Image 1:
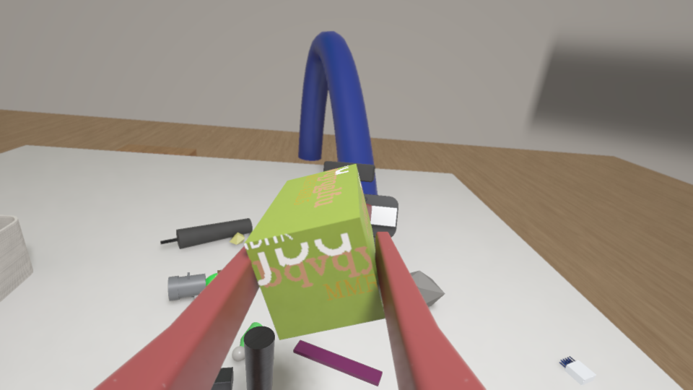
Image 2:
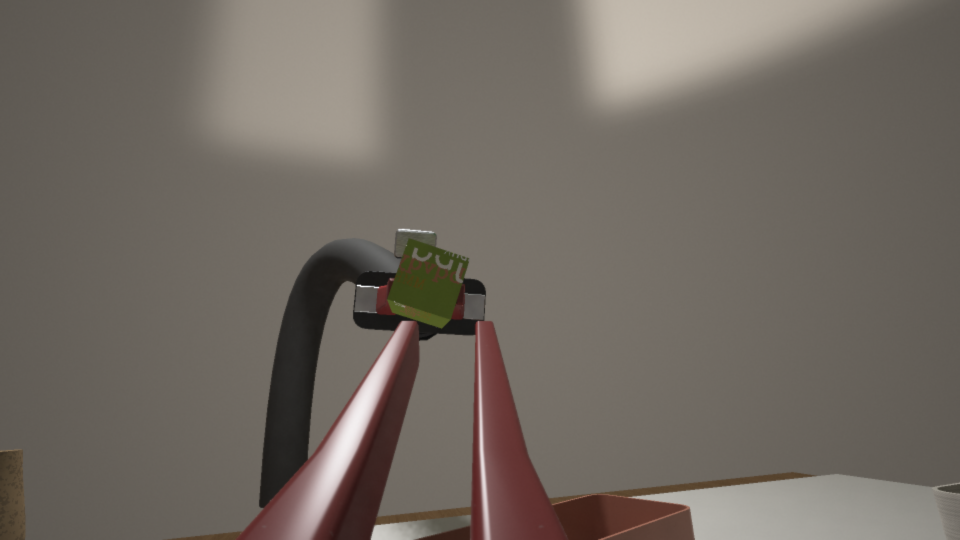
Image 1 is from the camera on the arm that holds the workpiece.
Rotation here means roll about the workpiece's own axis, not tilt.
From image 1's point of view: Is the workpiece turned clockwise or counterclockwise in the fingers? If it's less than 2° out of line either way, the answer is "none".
Counterclockwise
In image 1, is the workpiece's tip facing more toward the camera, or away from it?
Away
